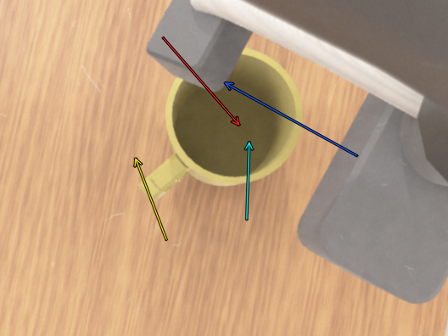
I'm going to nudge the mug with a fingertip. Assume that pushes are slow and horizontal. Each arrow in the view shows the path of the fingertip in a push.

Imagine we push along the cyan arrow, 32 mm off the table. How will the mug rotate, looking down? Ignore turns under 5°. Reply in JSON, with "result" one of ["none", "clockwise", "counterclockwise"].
{"result": "counterclockwise"}
